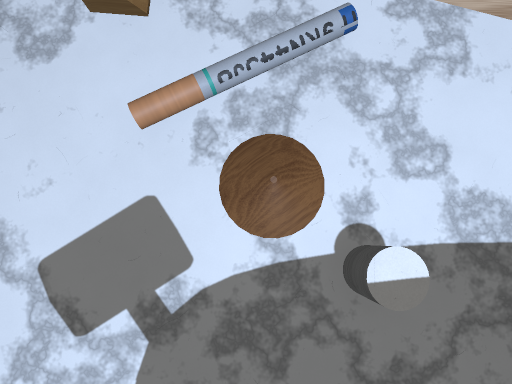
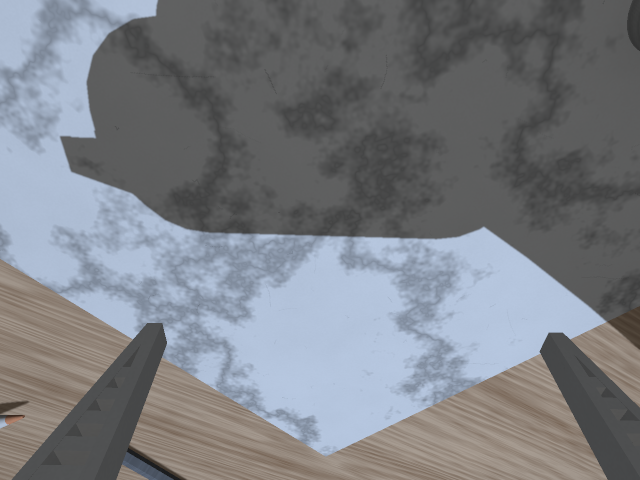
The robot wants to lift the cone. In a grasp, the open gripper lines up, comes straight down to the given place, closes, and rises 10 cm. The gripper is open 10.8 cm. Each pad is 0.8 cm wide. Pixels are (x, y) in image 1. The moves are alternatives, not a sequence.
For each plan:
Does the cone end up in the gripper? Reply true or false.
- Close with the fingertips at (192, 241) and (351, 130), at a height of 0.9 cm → false
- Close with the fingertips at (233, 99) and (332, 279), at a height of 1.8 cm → false
